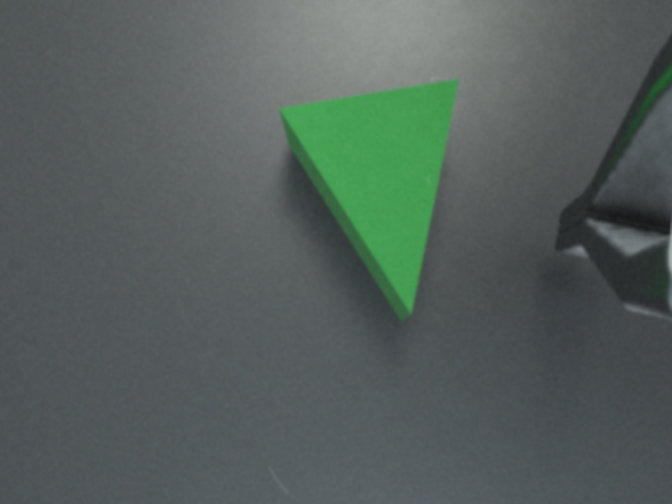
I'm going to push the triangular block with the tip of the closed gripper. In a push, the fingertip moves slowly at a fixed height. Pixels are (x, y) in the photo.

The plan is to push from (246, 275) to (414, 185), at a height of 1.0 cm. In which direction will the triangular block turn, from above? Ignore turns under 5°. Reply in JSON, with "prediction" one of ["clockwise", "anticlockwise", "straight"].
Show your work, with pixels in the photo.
In the photo, it goes mostly right.
The center of mass is at (379, 179).
The push's line passes below the center of mass.
Pushing right, below the center of mass, turns it counterclockwise.
Answer: {"prediction": "anticlockwise"}
